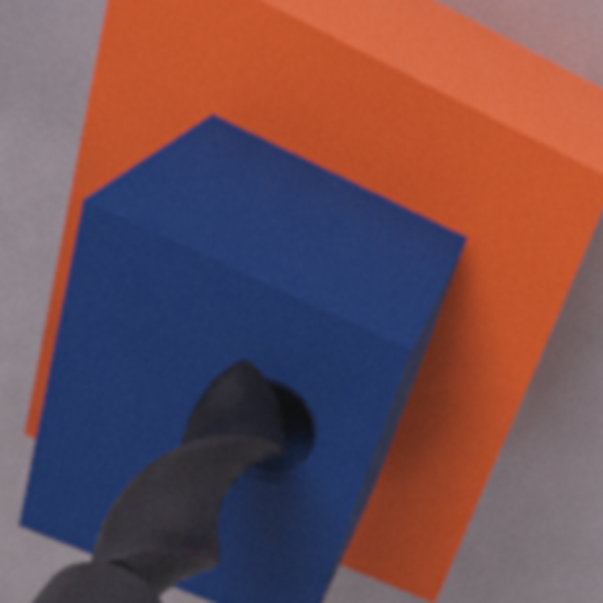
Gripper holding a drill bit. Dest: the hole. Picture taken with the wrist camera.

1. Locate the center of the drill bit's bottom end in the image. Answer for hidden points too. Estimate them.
[258, 405]
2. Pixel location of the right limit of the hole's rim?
[312, 432]
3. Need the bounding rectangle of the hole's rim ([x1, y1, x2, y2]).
[220, 385, 312, 475]
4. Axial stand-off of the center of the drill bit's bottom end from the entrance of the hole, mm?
1.8 mm
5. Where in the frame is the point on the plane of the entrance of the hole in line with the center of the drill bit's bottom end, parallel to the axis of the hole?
[261, 399]
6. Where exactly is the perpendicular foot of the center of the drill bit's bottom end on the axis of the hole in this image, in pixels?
[262, 437]
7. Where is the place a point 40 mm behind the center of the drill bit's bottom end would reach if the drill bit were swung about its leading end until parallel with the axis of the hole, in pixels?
[154, 551]
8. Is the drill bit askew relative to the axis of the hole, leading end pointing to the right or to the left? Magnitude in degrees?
0°
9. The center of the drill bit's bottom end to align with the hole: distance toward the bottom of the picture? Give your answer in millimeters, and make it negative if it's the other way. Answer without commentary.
4.1
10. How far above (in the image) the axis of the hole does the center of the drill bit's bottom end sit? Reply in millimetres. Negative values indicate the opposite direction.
4.1
